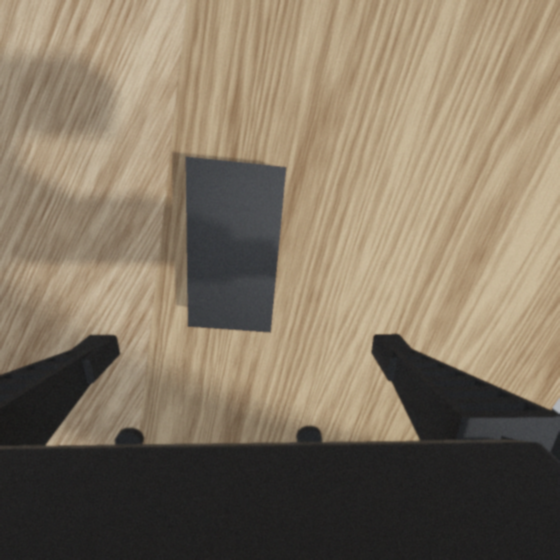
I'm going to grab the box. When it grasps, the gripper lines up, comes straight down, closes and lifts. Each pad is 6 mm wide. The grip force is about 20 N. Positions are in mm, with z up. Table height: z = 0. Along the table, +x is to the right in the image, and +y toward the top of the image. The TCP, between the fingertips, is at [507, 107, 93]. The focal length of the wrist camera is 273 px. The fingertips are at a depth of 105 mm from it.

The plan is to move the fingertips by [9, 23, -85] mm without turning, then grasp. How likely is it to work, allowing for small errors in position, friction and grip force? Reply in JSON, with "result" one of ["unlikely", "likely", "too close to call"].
{"result": "too close to call"}
